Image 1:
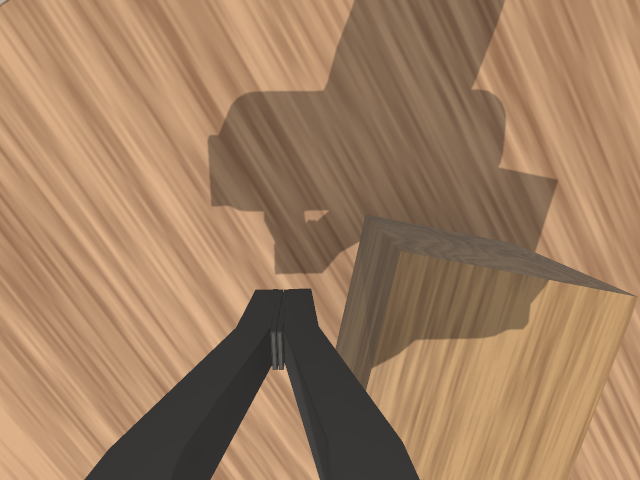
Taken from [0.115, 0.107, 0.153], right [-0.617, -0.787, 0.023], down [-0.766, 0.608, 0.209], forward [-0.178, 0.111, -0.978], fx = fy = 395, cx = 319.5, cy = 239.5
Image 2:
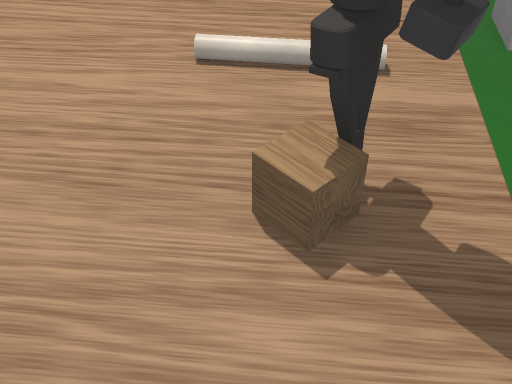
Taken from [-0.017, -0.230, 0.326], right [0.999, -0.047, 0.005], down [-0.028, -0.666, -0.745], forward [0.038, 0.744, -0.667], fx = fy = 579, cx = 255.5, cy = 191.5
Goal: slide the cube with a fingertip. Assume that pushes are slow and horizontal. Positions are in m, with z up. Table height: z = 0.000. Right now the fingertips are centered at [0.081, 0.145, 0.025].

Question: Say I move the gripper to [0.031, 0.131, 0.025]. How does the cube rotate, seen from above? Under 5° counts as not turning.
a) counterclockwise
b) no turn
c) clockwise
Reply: a
